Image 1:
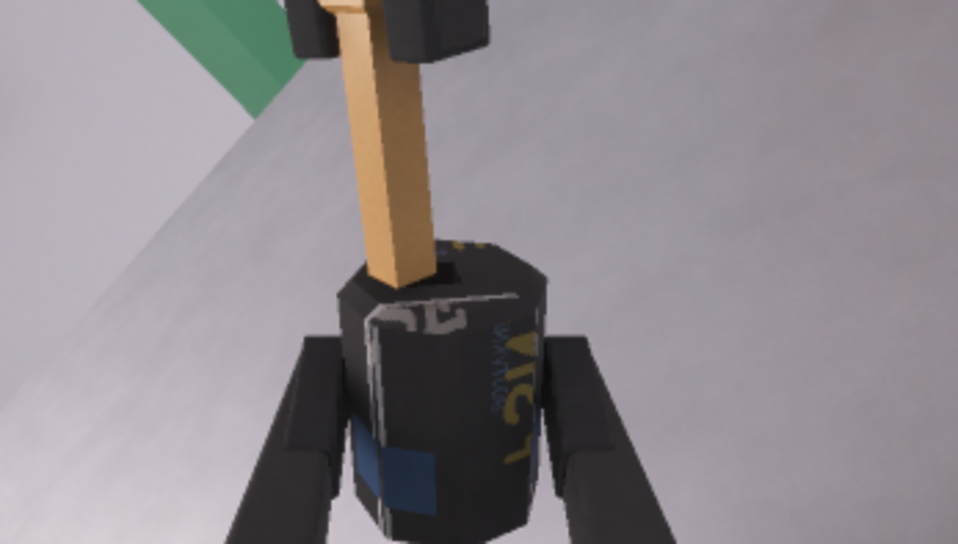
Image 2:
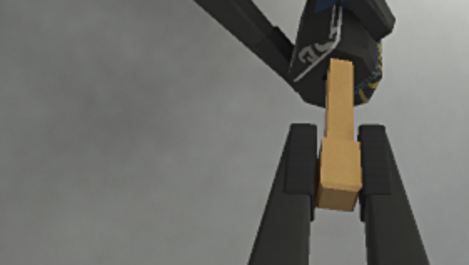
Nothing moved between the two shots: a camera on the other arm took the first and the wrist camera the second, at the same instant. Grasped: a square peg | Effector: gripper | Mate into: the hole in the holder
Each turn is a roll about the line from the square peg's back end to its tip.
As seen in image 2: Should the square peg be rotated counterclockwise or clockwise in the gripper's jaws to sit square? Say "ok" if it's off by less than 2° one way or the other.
Counterclockwise
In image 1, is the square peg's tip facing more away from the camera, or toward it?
Away
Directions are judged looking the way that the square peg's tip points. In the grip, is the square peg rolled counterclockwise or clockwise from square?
Clockwise
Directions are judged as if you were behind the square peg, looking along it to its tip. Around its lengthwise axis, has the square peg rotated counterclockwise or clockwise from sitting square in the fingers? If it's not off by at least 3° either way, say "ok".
Clockwise
